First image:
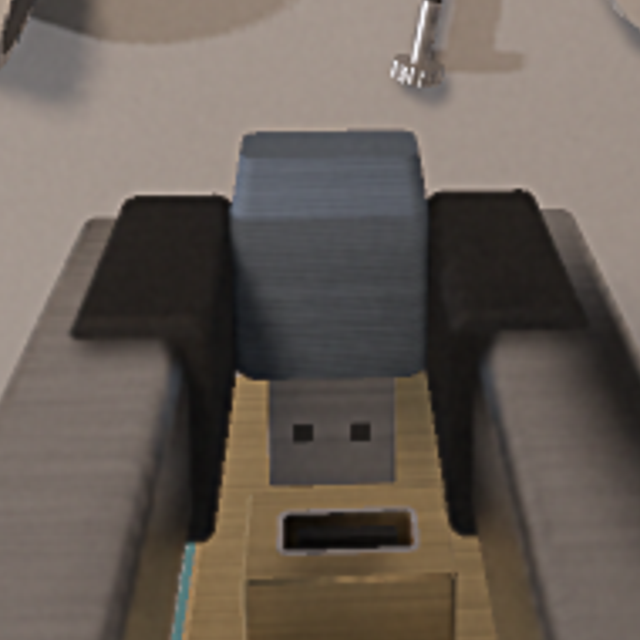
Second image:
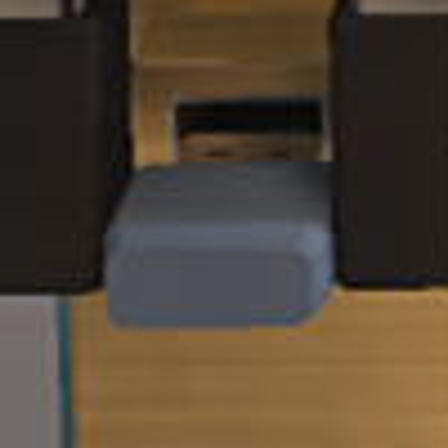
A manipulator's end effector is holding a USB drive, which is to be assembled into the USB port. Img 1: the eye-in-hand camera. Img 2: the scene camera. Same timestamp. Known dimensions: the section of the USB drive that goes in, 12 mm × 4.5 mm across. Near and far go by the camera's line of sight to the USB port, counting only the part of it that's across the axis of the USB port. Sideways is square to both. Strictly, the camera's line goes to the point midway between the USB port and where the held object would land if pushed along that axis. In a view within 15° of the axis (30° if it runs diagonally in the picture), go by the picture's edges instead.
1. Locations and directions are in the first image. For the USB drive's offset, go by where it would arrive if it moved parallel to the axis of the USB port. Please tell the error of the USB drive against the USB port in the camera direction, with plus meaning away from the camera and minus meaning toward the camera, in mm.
+0.7 mm

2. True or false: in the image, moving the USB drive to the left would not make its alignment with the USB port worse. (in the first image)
False

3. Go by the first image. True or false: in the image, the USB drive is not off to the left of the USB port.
False

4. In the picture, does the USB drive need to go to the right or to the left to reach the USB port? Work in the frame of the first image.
It needs to go to the right.
